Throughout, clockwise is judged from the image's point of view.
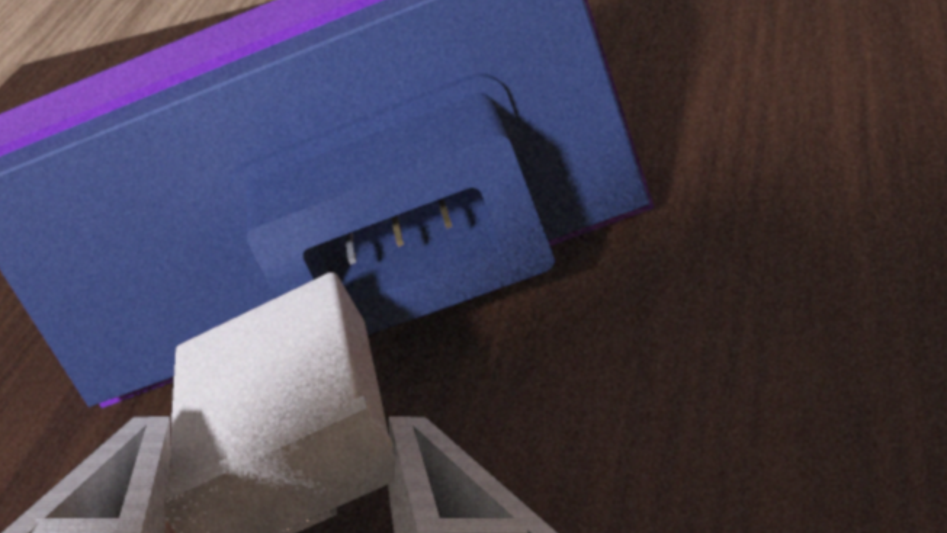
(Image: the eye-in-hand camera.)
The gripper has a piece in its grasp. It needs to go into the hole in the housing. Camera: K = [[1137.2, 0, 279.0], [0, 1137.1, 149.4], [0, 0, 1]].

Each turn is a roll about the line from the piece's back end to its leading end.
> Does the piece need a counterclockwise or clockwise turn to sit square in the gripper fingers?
Clockwise
